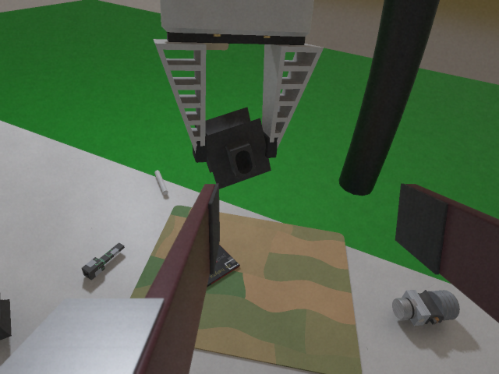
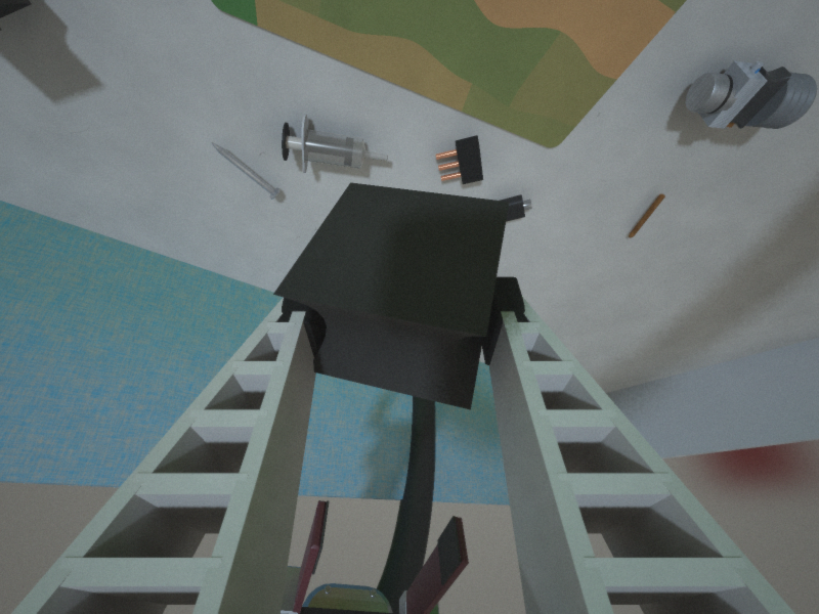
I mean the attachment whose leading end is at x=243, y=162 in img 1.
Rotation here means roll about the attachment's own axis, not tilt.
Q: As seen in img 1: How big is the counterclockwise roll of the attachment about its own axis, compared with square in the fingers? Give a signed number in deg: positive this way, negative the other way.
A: 15.9

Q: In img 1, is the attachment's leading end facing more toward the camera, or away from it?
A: toward

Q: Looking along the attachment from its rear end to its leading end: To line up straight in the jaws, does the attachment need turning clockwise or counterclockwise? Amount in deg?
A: counterclockwise, 15.9 deg
